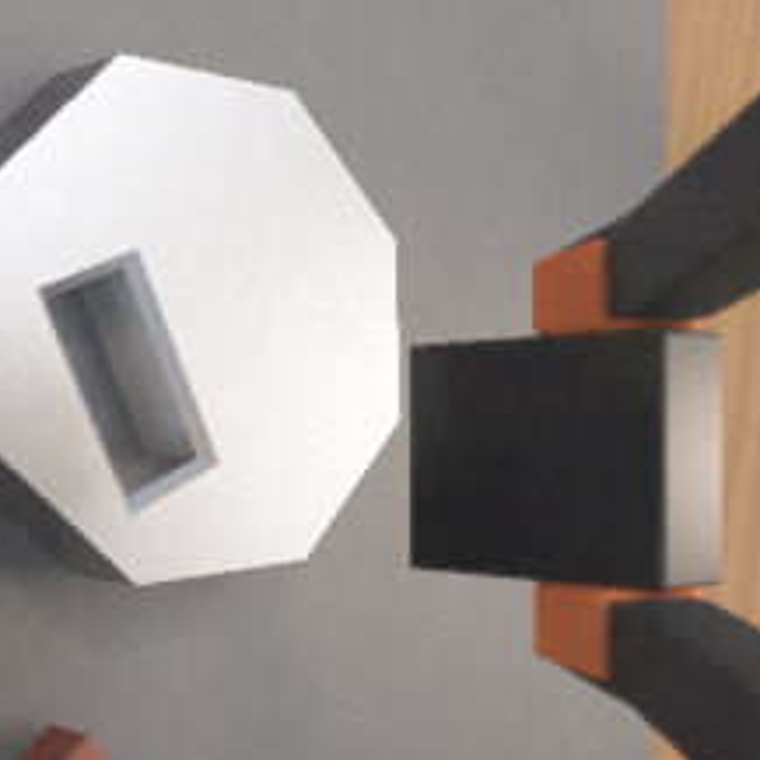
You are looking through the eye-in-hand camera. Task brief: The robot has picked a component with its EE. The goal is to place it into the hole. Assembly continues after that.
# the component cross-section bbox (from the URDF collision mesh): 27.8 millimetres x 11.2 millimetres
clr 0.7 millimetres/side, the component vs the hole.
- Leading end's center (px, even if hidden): (438, 456)
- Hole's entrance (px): (134, 382)
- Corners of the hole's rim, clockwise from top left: (54, 297), (131, 265), (205, 457), (136, 497)
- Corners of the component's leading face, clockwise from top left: (409, 351), (465, 354), (466, 557), (409, 562)
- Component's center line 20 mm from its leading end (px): (554, 457)
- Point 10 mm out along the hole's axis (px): (178, 381)
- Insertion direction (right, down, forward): [-0.79, -0.02, 0.61]
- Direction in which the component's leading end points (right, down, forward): [-0.75, 0.00, 0.66]
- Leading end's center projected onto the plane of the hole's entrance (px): (236, 449)
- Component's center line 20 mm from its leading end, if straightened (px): (561, 460)

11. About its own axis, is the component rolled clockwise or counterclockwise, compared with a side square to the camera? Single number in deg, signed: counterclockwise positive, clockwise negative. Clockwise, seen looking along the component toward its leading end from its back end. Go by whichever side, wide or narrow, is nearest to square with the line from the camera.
1

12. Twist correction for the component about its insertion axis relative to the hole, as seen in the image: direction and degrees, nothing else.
counterclockwise 25°

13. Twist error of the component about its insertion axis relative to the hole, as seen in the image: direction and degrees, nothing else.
clockwise 25°

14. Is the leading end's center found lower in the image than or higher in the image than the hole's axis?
Lower

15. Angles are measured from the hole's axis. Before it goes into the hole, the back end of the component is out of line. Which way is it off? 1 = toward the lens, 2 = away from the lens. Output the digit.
1

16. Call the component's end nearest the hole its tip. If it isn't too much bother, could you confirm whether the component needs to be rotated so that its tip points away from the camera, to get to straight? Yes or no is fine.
No

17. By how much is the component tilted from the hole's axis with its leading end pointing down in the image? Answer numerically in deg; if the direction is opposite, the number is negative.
1

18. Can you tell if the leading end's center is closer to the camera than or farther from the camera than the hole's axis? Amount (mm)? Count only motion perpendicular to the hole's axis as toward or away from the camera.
17.3 mm farther
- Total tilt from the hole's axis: 4°
